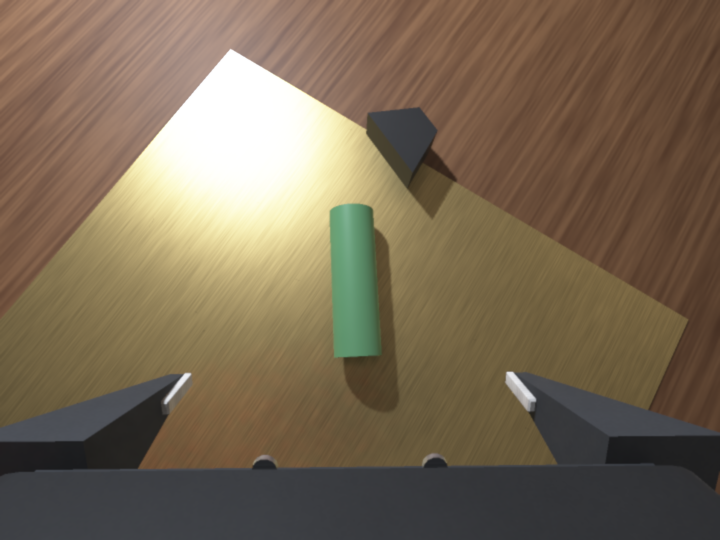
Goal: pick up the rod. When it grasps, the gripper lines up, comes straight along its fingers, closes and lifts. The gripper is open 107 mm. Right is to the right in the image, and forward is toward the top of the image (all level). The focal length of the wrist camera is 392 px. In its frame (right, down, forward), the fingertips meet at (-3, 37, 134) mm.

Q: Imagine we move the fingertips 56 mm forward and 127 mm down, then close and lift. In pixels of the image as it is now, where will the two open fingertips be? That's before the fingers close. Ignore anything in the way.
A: (273, 284) and (428, 285)

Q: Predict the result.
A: It's held firmly, and lifts cleanly.

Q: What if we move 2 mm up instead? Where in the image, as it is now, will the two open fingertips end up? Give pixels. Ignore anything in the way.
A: (190, 379) and (507, 377)

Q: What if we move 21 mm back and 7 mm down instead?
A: (195, 440) and (502, 437)

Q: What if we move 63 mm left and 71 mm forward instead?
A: (40, 183) and (326, 185)

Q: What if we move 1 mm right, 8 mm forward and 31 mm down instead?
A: (224, 355) and (476, 354)

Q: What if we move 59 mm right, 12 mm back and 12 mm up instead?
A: (369, 422) and (712, 419)

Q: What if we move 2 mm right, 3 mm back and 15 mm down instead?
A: (213, 384) and (495, 383)

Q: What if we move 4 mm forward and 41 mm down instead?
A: (229, 365) and (469, 364)

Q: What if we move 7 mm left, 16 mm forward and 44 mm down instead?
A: (217, 338) and (451, 337)
